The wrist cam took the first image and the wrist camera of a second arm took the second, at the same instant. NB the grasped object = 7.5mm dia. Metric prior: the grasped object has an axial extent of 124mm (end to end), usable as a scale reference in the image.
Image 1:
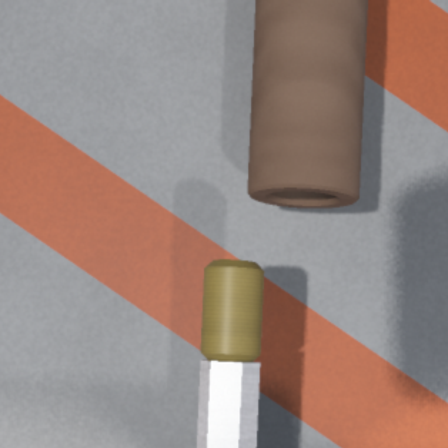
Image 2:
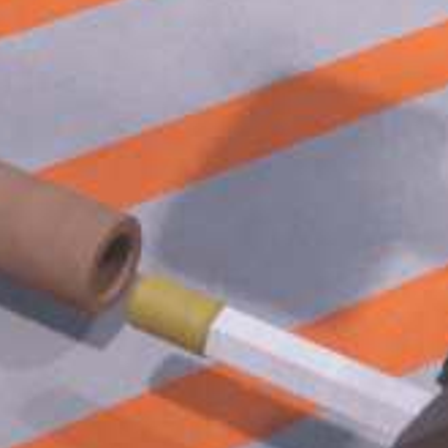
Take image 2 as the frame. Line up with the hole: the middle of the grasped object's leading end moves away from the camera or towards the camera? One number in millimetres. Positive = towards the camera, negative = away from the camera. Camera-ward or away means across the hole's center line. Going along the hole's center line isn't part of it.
-10.2
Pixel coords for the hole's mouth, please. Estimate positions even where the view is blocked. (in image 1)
[303, 198]
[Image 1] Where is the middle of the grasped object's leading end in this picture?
[234, 261]
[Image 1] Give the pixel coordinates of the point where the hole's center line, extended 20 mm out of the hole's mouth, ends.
[296, 348]
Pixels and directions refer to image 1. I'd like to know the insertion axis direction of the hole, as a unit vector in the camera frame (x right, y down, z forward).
[0.04, -1.00, -0.01]
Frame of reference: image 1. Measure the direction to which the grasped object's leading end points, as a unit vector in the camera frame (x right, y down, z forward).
[0.05, -1.00, -0.01]
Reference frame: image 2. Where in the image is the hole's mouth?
[114, 266]
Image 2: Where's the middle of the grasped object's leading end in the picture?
[137, 297]
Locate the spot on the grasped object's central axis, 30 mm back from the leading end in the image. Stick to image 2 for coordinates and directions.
[342, 386]
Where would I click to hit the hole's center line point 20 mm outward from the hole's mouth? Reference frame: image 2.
[239, 320]
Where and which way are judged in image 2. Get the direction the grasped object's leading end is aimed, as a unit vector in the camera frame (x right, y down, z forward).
[-0.85, -0.34, 0.40]
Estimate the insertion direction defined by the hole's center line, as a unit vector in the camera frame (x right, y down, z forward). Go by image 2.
[-0.85, -0.34, 0.40]
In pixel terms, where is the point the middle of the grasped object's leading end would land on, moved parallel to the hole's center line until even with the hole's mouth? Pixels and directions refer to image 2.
[77, 271]
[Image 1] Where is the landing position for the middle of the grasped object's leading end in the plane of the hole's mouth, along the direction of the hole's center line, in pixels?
[238, 185]
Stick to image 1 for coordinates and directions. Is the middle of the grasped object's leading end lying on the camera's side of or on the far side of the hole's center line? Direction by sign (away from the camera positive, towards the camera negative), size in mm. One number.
-6.2
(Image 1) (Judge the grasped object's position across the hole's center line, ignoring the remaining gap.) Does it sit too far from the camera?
No.
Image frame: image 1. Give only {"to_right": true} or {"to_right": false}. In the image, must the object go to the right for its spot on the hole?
{"to_right": true}
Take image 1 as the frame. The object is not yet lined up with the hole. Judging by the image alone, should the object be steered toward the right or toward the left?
Toward the right
